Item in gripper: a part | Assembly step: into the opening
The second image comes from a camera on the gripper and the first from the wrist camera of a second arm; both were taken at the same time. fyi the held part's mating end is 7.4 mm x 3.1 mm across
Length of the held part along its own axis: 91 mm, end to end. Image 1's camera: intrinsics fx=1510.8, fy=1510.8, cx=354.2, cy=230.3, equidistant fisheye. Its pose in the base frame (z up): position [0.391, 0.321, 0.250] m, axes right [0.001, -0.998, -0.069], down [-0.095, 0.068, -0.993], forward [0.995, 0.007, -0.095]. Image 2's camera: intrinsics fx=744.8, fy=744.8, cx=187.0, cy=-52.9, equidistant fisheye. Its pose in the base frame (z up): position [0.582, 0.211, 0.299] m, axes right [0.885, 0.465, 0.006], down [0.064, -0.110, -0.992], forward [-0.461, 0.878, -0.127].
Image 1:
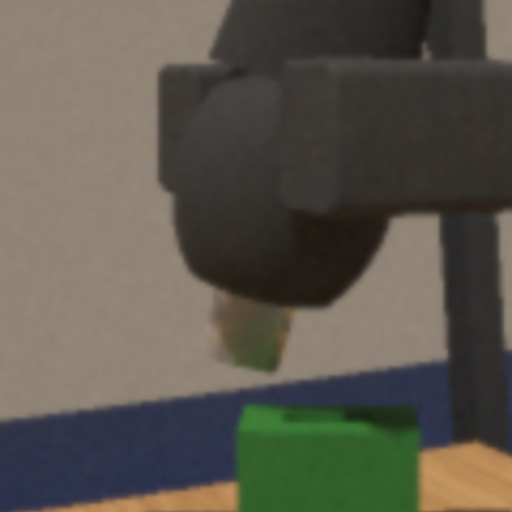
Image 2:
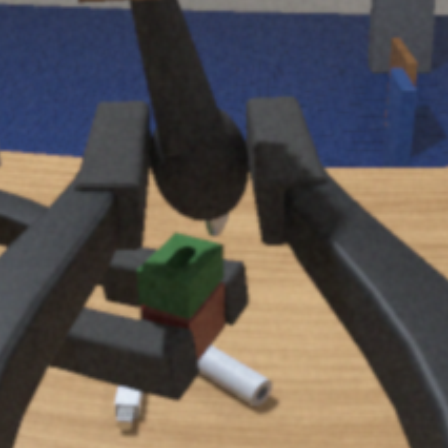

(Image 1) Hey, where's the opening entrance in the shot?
(329, 418)
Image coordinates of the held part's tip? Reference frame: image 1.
(239, 361)
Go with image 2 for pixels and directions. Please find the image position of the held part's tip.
(218, 224)
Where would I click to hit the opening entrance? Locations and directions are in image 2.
(181, 257)
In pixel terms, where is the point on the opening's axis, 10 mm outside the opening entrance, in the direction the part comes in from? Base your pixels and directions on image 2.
(179, 214)
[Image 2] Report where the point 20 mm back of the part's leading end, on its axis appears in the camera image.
(196, 148)
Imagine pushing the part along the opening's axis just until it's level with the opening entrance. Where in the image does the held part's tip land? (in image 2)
(219, 241)
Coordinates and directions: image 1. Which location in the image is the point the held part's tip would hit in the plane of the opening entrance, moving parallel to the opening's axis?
(239, 407)
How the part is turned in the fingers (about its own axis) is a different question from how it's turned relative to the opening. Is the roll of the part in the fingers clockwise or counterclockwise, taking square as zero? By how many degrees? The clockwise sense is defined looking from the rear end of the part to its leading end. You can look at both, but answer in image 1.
20° clockwise
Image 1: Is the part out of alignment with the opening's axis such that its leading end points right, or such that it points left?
left
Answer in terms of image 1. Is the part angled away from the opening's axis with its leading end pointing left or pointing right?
left
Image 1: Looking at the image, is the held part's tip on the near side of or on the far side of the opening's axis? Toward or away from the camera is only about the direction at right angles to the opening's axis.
far side
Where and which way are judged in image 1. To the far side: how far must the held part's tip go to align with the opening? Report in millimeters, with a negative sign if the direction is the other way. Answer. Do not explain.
-4.6
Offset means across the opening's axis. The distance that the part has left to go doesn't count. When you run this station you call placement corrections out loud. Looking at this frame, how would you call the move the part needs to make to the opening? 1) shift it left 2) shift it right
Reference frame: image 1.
2
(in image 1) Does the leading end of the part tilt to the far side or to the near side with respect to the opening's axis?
far side
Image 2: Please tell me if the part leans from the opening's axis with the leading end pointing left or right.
right
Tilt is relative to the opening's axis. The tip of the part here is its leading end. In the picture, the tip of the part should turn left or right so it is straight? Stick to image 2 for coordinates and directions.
left
